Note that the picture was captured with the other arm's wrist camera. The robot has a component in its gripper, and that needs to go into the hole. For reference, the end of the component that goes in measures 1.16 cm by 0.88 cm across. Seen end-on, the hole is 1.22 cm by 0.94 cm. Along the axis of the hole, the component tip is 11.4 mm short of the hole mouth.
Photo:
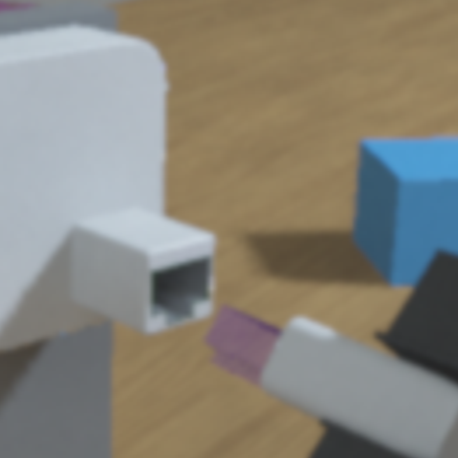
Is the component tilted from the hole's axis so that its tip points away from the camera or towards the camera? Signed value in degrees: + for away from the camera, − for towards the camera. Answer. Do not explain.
3

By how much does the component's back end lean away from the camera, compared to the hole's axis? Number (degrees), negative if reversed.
-3

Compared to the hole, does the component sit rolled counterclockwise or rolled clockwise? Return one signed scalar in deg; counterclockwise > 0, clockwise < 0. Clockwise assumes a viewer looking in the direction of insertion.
-34

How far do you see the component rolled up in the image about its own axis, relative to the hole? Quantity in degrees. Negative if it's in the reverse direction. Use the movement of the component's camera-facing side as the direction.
34

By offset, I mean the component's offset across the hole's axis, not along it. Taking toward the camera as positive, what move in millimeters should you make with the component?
3.6 mm

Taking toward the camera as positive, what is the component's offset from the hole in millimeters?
-3.6 mm

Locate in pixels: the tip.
(235, 335)

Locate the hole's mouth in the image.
(180, 285)

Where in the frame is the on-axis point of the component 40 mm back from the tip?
(429, 424)

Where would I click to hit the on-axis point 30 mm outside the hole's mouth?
(320, 341)

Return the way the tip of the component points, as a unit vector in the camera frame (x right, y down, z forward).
[-0.58, -0.29, 0.76]

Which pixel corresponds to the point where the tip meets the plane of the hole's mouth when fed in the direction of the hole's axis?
(185, 314)
